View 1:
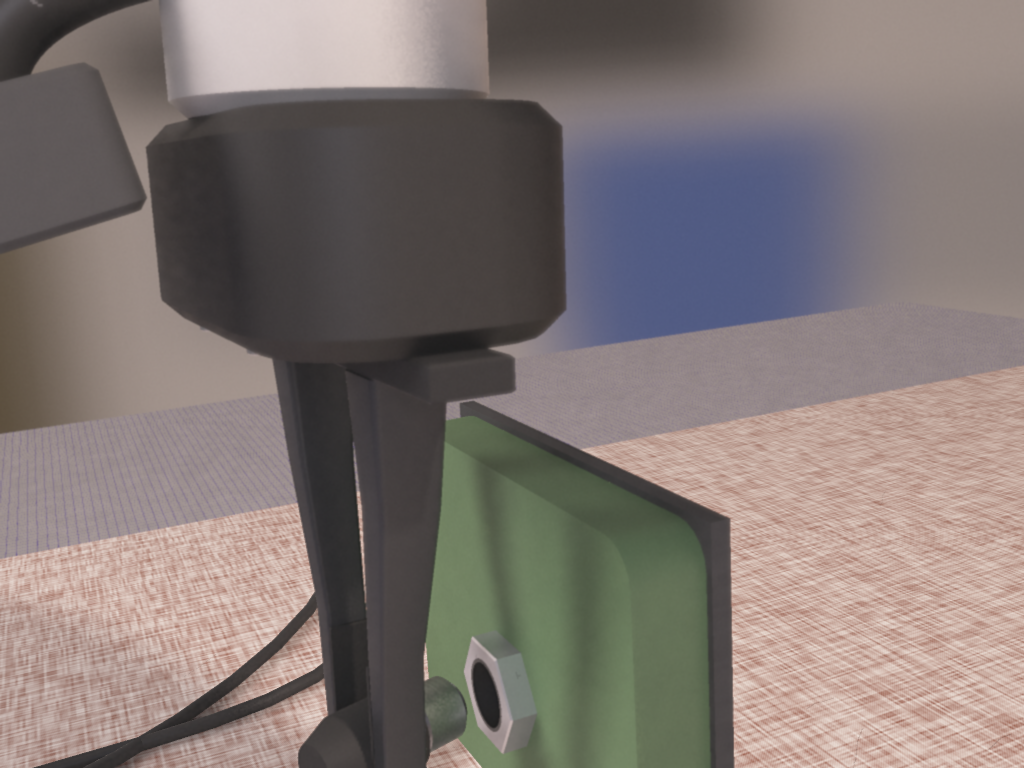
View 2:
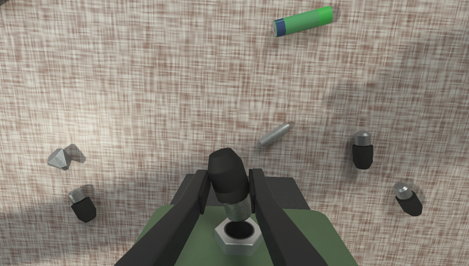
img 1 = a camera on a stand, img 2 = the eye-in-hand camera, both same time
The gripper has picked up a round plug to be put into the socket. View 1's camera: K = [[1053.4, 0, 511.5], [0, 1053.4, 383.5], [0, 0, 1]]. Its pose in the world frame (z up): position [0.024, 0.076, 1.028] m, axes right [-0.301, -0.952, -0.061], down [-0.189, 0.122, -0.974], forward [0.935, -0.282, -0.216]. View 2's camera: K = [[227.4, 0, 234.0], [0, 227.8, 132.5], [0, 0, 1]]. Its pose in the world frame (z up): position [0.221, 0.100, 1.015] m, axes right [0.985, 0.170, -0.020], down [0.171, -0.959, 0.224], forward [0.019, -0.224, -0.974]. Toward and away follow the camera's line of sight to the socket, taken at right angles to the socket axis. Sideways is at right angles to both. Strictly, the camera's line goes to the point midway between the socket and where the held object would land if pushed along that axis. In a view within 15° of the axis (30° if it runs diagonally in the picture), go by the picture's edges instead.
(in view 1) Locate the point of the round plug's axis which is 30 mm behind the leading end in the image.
x=342, y=758
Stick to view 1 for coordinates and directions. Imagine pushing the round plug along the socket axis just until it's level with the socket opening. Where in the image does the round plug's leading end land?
x=484, y=694
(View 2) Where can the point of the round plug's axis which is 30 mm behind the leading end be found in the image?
x=224, y=165
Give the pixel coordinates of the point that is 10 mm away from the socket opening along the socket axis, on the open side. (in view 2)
x=239, y=212
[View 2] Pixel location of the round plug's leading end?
x=241, y=215
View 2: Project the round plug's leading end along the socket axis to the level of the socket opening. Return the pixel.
x=241, y=228
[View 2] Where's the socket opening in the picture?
x=239, y=229
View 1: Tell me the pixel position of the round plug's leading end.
x=452, y=703
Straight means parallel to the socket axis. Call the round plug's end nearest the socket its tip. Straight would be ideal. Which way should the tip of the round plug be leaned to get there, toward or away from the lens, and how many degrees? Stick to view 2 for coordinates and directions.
Toward the lens, 2°
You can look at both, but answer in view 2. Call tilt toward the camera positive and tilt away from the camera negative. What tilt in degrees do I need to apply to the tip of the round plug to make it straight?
+2°
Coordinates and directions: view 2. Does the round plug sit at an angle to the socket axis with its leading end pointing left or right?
right
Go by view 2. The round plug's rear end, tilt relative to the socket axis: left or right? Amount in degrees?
left, 19 degrees
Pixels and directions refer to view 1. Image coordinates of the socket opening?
x=486, y=694
